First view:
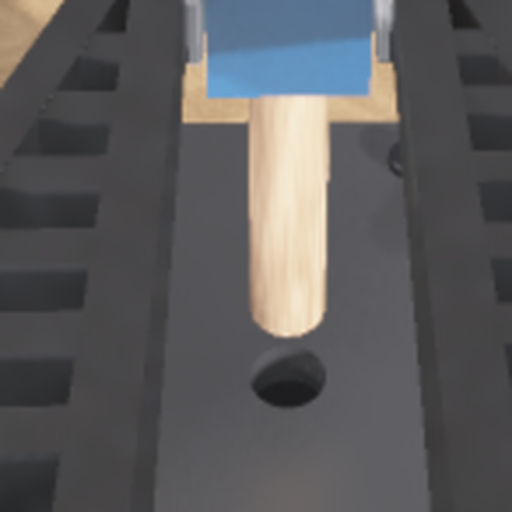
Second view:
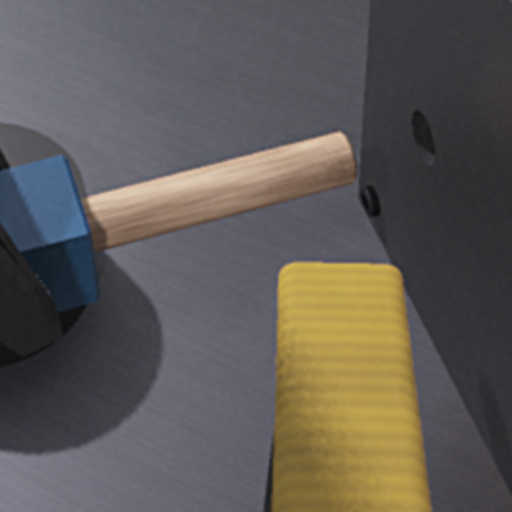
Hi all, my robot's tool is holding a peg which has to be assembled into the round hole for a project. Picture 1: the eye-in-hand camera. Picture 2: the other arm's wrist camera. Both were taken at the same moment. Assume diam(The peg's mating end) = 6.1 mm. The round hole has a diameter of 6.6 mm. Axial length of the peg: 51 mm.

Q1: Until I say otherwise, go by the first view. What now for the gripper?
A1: It's lined up and straight, so slide it straight in.
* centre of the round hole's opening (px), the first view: (288, 376)
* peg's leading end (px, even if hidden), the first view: (287, 309)
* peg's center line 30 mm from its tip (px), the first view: (288, 57)
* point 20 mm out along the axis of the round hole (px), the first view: (287, 226)
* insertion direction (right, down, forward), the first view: [-0.03, 0.75, 0.67]
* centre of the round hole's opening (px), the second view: (423, 137)
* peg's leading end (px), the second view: (349, 157)
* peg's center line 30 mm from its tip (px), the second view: (96, 223)
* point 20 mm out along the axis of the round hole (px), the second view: (261, 180)
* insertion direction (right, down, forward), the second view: [0.95, -0.23, 0.22]
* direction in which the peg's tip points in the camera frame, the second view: [0.95, -0.23, 0.21]
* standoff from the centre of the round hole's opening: 9 mm
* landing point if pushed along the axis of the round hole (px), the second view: (423, 137)
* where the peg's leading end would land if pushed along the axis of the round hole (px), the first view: (288, 376)
